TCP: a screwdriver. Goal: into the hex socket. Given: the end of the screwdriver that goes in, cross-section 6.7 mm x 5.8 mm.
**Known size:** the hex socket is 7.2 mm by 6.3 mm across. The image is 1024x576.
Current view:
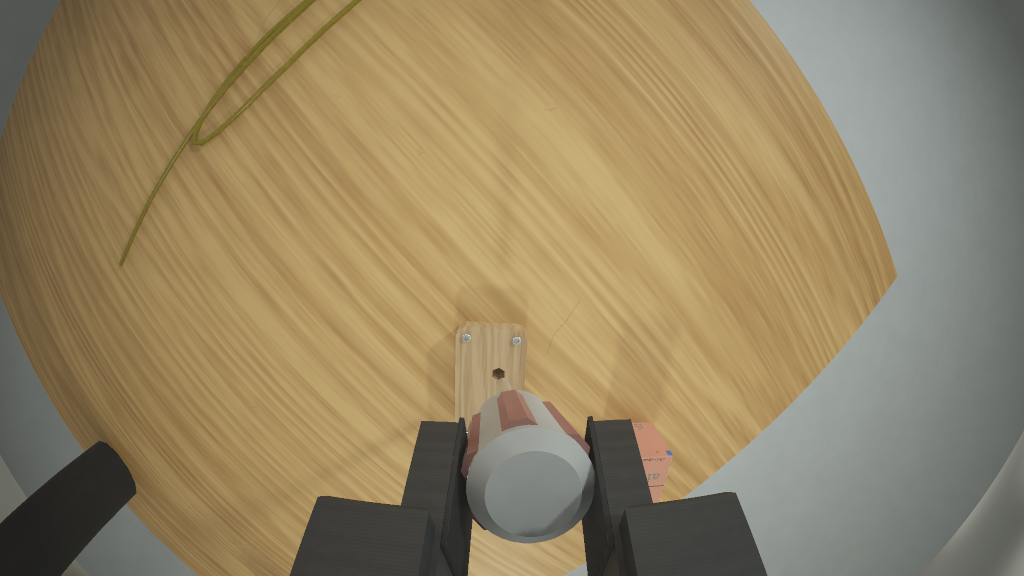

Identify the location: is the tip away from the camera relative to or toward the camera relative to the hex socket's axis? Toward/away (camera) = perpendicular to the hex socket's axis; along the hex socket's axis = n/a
Toward

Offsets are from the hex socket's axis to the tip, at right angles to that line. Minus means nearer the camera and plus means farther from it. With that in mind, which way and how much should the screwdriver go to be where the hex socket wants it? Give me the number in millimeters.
+2.9 mm

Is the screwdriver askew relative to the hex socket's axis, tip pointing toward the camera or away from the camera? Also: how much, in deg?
18 degrees away

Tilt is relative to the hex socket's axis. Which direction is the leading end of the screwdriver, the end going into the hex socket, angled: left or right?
left

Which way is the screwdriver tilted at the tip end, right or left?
Left

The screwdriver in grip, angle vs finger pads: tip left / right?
Left
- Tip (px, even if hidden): (502, 384)
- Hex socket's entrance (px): (498, 374)
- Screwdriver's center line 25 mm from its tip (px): (504, 393)
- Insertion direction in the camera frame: [-0.05, -0.21, 0.98]
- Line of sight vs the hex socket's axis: 24 degrees
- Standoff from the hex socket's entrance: 17.7 mm
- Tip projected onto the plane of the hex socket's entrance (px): (502, 369)
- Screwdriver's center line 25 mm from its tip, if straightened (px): (502, 410)
